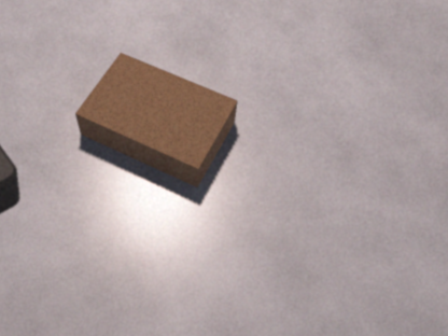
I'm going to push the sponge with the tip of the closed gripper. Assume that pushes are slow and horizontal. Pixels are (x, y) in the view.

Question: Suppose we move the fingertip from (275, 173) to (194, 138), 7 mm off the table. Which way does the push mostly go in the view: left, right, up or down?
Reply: left

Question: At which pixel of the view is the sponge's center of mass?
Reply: (157, 117)

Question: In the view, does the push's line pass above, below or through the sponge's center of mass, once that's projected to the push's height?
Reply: Through it

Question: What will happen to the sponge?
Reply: It slides along with almost no turn.
